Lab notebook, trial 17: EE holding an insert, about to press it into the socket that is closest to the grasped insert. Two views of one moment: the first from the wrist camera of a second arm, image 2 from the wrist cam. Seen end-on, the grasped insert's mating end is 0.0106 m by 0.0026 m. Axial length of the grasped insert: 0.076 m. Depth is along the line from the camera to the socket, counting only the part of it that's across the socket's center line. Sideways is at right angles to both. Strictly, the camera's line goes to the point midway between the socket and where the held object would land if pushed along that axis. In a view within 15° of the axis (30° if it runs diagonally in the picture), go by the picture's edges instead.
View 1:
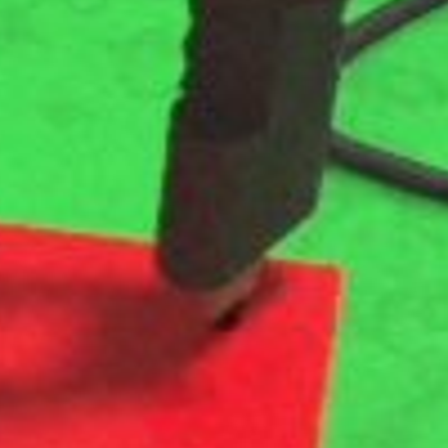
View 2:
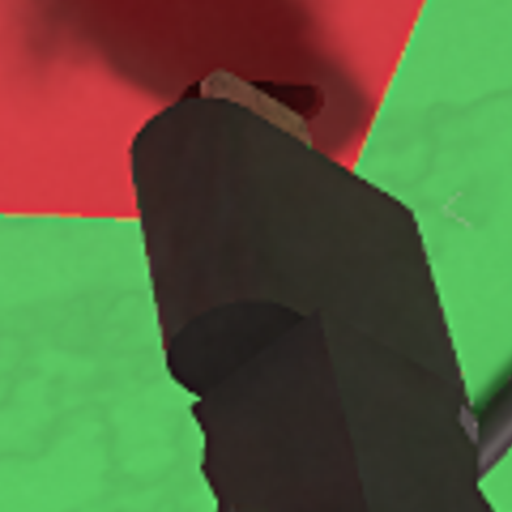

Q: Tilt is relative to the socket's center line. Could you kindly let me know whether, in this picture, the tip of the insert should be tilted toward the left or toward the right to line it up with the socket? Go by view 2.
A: The tip should be tilted toward the left.
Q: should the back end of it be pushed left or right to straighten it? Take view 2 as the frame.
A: right
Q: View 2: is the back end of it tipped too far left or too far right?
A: left
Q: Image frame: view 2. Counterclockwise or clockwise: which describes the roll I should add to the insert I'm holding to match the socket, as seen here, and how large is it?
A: Counterclockwise, 28°.
